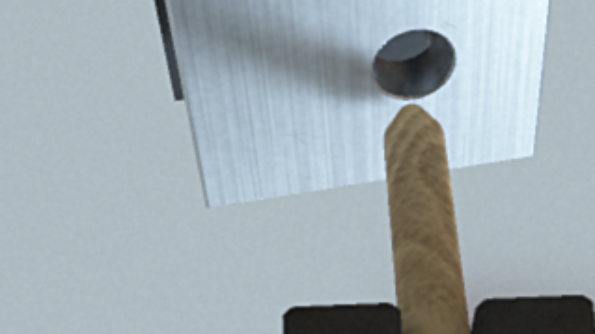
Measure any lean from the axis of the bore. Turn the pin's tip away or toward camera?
toward
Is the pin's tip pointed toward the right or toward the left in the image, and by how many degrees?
Toward the right, 7.7°
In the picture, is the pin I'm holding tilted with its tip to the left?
No
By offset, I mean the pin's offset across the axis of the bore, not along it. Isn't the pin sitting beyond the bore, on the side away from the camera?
Yes
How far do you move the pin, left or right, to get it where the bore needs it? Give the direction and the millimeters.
1.6 mm right
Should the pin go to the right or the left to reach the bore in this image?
The right
